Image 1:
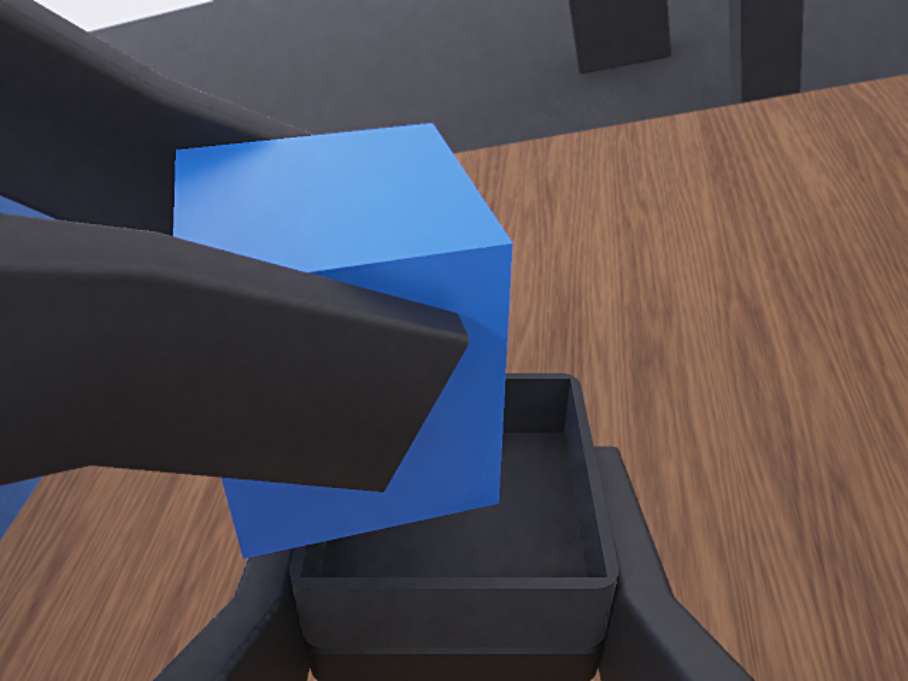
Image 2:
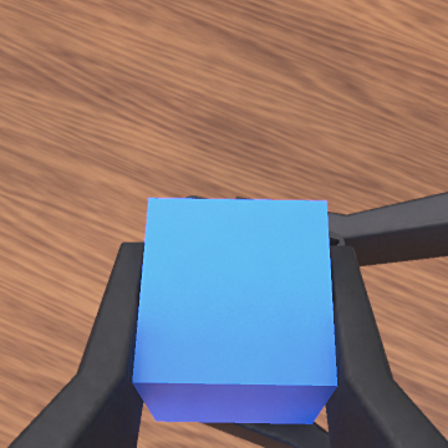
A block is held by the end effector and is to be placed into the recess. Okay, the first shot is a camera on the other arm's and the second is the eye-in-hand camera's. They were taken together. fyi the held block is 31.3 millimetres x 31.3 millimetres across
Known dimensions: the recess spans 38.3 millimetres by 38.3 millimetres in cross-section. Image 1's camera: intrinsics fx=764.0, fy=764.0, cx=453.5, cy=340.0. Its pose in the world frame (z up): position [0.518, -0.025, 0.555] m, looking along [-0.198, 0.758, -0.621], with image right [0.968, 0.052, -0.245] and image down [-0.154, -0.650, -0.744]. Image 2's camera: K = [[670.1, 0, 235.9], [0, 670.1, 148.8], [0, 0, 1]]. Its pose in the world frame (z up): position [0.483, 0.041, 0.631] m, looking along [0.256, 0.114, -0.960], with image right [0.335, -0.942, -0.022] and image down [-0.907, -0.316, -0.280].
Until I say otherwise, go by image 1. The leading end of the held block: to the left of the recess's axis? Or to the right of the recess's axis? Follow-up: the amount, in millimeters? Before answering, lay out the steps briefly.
Leading end at x=354, y=441, recess at x=454, y=464
Gap along the axis ≈ 7.1 mm
Pushed straight in, it lands at x=358, y=477
Its miss has a component of 96.5 px left
Scale that way ≈ 7.0 px/mm
Offset = 96.5 / 7.0 = 13.8 mm
Answer: 13.8 mm left

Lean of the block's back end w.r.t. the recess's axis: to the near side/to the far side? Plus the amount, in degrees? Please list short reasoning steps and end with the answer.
If it were straight, the block would be seen about 46° from end-on
It's seen about 46° from end-on
Its back end leans 46 - 46 = 0°
Answer: 0°

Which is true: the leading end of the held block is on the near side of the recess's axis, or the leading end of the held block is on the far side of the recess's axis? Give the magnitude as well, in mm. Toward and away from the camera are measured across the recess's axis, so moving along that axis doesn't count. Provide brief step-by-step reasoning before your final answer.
Image 1: leading end at x=354, y=441, recess at x=454, y=464
Image 2: leading end at x=235, y=343, recess at x=241, y=291
Let g be the gap along the axis, d the offset away from image 1's camera, and s the offset to the right in image 1
s ≈ -13.8 mm
In image 1 it looks 3.1 mm out along the axis: 0.69 g + 0.72 d + 0.06 s = 3.1
In image 2 it looks -0.9 mm across the axis (right is positive): -0.99 d + 0.15 s = -0.9
Solving: g = 6.9 mm, d = -1.2 mm
Answer: 1.2 mm to the near side

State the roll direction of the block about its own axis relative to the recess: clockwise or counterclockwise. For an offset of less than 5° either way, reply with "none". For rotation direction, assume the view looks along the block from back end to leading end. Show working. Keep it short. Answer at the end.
Across its leading end, its midline runs from x=236, y=463 to x=464, y=420
Matched to the recess, that would run from x=239, y=441 to x=468, y=441
So it's rolled about 15° counterclockwise
Answer: Counterclockwise

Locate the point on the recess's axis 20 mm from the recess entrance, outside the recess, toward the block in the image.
x=454, y=356

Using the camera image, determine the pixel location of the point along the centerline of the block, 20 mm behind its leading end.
x=340, y=322

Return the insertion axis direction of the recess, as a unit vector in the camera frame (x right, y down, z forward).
[0.00, 0.80, 0.61]

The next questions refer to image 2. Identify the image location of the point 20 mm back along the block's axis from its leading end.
x=235, y=316

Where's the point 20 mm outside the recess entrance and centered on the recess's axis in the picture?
x=242, y=260

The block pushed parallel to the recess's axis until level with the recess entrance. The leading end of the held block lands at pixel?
x=235, y=352
